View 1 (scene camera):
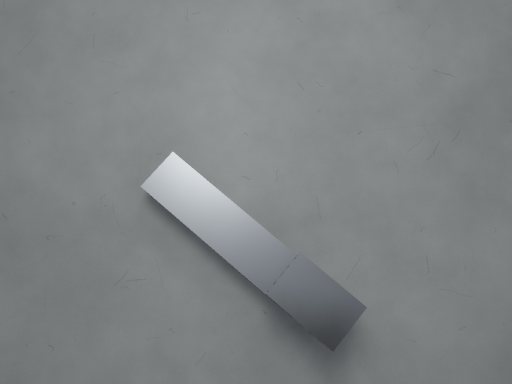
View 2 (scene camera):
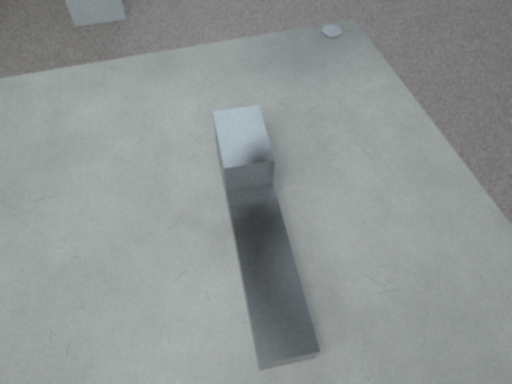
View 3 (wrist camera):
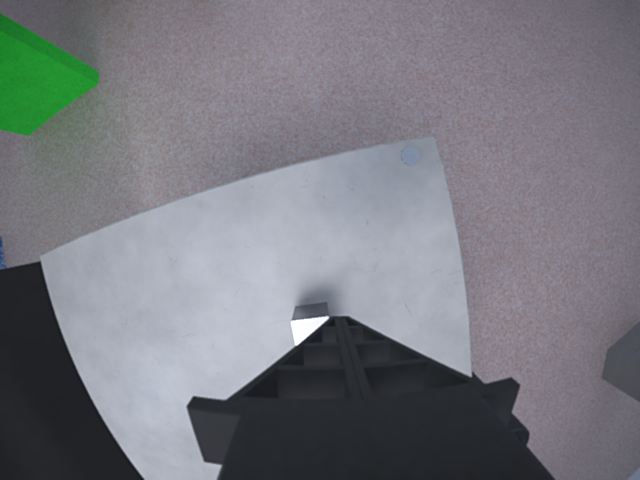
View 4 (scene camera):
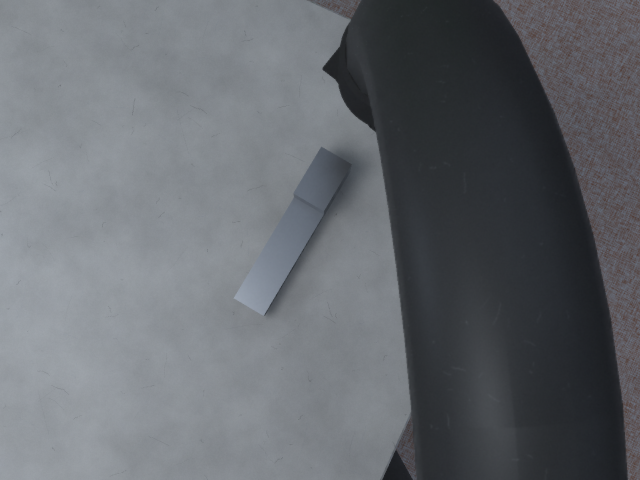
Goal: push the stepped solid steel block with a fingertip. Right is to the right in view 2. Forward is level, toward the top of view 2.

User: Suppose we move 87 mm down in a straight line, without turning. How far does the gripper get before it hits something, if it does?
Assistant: All the way
